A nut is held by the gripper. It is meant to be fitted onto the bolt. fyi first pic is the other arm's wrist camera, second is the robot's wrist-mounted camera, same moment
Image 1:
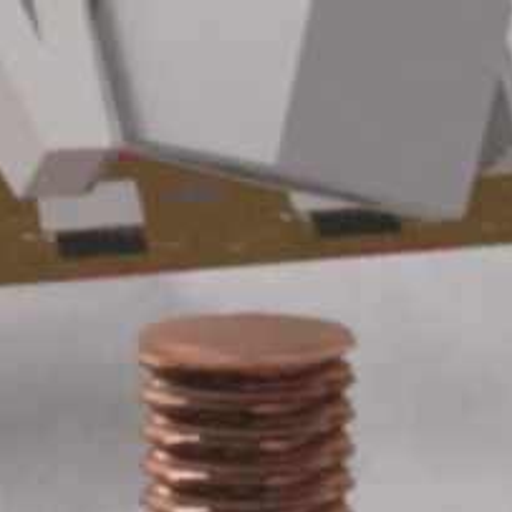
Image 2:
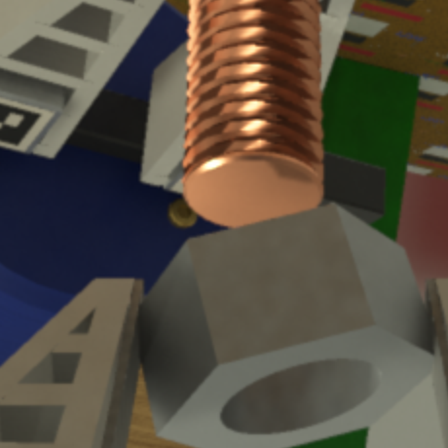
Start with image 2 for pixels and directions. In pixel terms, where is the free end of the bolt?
[253, 196]
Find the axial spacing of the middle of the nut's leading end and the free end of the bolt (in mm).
10 mm
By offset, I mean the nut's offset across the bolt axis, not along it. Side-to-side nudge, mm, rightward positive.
-2 mm
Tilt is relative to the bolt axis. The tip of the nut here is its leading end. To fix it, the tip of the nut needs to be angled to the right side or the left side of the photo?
It needs to be angled to the right side.
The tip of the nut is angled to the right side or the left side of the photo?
It is angled to the left side.
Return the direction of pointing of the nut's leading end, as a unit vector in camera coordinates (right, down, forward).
[-0.24, -0.81, 0.53]
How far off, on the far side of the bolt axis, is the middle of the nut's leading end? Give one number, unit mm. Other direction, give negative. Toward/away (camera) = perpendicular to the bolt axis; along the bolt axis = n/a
0
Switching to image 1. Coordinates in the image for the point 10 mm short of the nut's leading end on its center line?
[300, 29]
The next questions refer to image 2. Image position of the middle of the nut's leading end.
[267, 280]
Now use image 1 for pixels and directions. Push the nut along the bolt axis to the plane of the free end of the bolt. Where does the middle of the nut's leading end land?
[267, 327]
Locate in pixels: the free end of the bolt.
[246, 329]
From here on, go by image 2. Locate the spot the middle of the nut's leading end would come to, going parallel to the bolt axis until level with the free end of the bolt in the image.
[268, 196]
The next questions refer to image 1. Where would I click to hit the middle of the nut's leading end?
[267, 179]
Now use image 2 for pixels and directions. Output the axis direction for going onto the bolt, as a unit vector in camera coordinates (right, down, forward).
[0.01, -0.84, 0.54]
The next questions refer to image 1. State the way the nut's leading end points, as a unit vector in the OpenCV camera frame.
[-0.22, 0.95, 0.21]
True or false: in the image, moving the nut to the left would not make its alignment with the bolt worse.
True
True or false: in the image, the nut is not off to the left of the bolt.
True
